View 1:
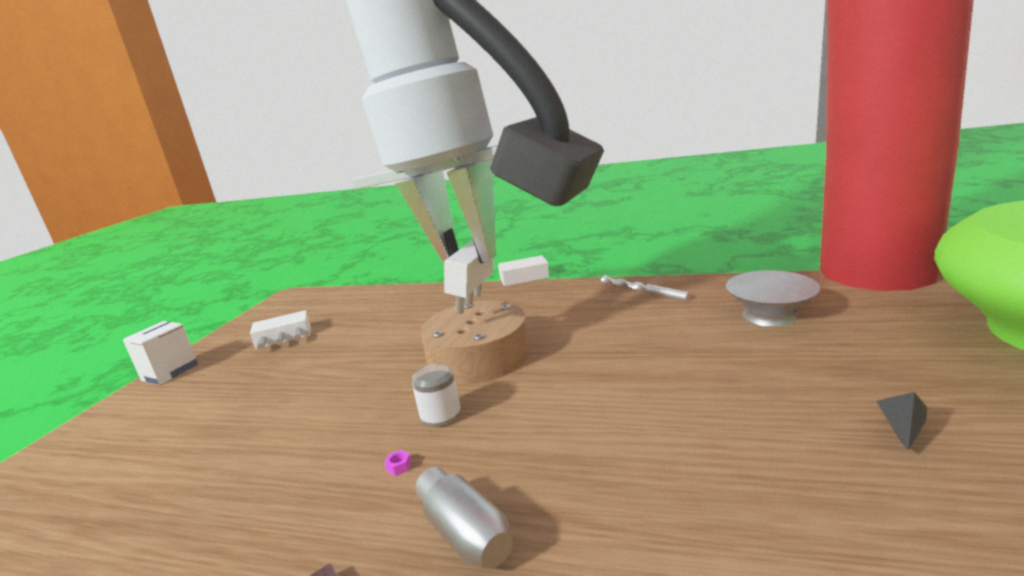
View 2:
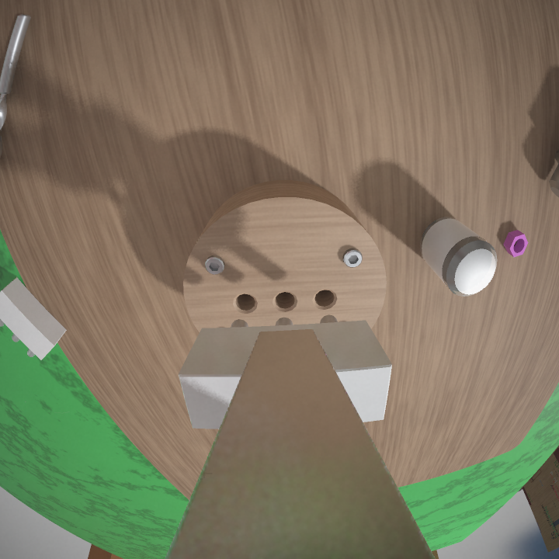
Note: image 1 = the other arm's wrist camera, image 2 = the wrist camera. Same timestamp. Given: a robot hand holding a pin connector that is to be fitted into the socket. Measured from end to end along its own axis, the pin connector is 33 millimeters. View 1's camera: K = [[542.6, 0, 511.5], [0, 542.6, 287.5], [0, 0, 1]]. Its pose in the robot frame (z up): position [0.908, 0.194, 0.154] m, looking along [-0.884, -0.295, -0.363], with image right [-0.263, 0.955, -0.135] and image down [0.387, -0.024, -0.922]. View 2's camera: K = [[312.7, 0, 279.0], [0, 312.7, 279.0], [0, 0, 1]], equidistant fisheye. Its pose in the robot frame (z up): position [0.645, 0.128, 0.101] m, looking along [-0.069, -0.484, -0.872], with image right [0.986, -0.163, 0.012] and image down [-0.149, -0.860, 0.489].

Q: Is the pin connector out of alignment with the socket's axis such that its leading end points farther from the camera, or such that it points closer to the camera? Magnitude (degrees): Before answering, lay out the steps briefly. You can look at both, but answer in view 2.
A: If it were straight, the pin connector would be seen about 38° from end-on
It's seen about 25° from end-on
Its tail end leans 38 - 25 = 13° closer to the camera, so its leading end points farther from the camera
So: 13 degrees farther

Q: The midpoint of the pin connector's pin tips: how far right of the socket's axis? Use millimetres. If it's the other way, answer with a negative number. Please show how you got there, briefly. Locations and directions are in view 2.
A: Leading end at [284, 325], socket at [285, 301]
Gap along the axis ≈ 11.5 mm
Pushed straight in, it lands at [283, 301]
Its miss has a component of 1.8 px left
Scale that way ≈ 3.34 px/mm
Offset = 1.8 / 3.34 = 0.5 mm
So: -0.5

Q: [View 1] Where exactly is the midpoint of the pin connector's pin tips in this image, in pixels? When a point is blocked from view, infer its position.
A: [469, 303]

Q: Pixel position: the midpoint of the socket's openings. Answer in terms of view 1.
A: [471, 321]

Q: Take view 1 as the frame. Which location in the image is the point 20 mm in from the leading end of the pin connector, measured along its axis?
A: [470, 272]

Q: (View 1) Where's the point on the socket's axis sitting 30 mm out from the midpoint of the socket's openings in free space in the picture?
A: [463, 274]

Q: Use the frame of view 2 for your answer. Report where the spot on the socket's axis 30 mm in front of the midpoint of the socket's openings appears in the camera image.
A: [288, 375]

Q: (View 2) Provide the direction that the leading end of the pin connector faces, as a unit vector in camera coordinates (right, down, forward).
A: [0.00, -0.29, 0.96]

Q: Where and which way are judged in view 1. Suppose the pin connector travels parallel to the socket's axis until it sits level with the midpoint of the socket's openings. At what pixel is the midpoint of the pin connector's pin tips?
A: [472, 321]
